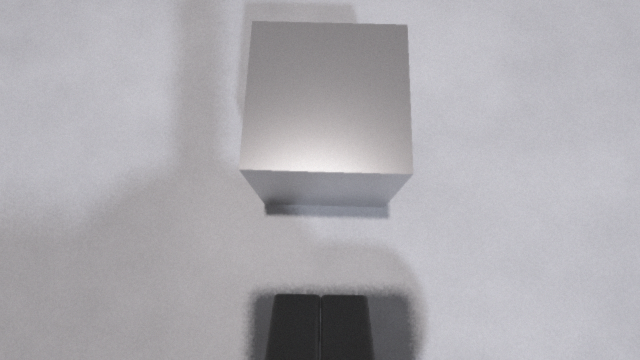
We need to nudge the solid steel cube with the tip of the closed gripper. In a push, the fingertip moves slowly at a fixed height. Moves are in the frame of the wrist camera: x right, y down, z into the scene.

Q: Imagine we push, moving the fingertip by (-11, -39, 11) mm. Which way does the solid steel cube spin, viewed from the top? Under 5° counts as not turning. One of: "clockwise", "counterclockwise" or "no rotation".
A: clockwise

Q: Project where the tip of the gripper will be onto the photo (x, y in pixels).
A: (285, 170)

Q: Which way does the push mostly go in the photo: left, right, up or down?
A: up

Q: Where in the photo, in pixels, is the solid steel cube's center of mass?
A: (326, 126)
